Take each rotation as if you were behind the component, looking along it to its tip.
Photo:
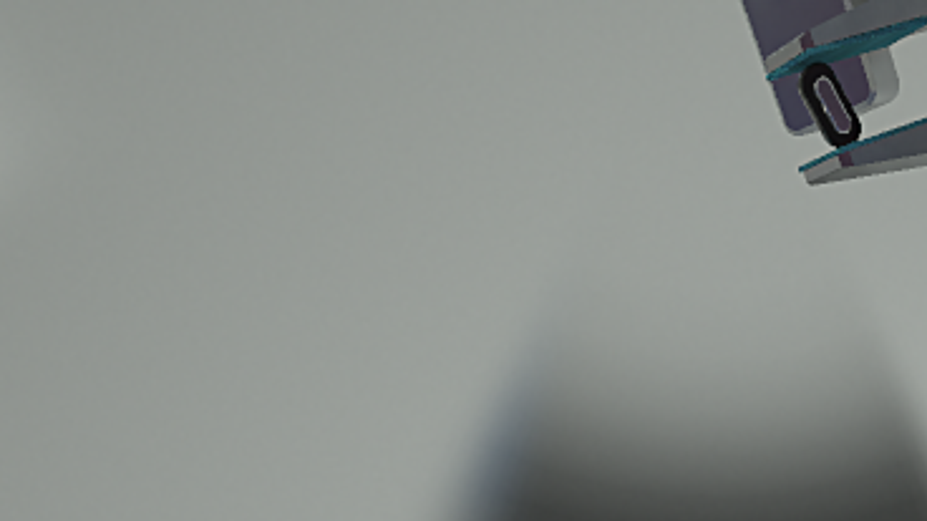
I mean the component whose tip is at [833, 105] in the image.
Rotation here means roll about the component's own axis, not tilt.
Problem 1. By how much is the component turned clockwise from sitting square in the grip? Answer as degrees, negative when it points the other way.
11.8
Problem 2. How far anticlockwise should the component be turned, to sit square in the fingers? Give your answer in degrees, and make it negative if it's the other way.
11.8
